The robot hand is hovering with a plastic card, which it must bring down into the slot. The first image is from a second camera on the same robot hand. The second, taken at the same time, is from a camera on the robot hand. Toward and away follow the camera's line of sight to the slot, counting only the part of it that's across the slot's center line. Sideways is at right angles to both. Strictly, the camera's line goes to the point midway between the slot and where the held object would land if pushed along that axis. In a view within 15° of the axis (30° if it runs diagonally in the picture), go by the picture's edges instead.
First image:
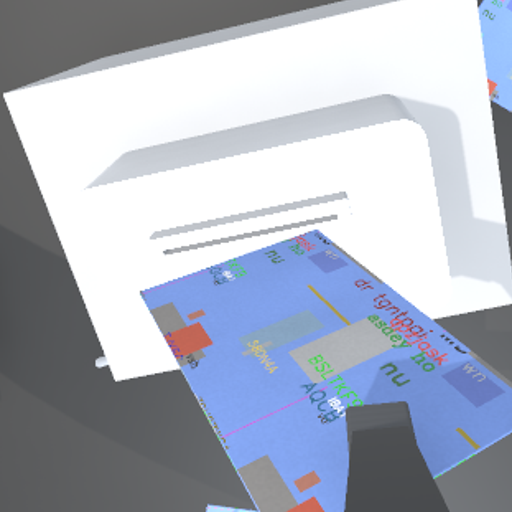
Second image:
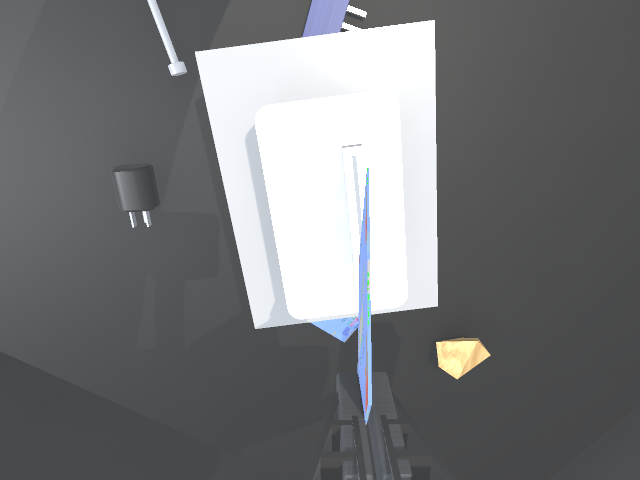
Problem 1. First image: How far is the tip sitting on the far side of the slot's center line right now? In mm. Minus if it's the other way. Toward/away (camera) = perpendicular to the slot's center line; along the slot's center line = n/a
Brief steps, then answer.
The first image: tip at x=233, y=259, slot at x=249, y=235
The second image: tip at x=363, y=217, slot at x=359, y=213
Let g be the gap along the axis, d the offset away from the first image's camera, and s the offset to the right in the first image
s ≈ -2.7 mm
In the first image it looks 7.6 mm out along the axis: 0.4 g + 0.92 d + 0.02 s = 7.6
In the second image it looks 2.2 mm out along the axis: 0.31 g - 0.7 d + 0.64 s = 2.2
Solving: g = 15.9 mm, d = 1.4 mm
Final answer: 1.4

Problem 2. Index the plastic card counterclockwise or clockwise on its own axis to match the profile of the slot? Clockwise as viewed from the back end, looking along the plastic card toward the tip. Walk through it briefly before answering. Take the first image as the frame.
Across its tip, its midline runs from x=144, y=290 to x=312, y=231
Matched to the slot, that would run from x=146, y=299 to x=311, y=223
So it's rolled about 6° clockwise
Final answer: counterclockwise

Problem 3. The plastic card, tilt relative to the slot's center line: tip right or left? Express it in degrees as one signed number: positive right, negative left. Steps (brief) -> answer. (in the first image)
Tip at x=233, y=259
50 mm back along its center line: x=323, y=359
If it were straight, that would be at x=203, y=365
The difference has a component of 115.9 px right
At about 4.76 px/mm, that's 115.9 / 4.76 = 24.3 mm
Its back end leans asin(24.3 / 50) = 29° that way, so its tip points left
Final answer: -29
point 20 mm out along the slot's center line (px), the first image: x=242, y=263
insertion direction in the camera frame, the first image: [0.00, -0.33, 0.94]
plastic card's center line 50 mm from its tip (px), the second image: x=363, y=320
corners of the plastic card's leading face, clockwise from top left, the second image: x=366, y=170, x=368, y=170, x=361, y=254, x=359, y=254
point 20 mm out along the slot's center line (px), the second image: x=365, y=227
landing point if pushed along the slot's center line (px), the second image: x=358, y=207
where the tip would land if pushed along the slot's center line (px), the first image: x=239, y=237
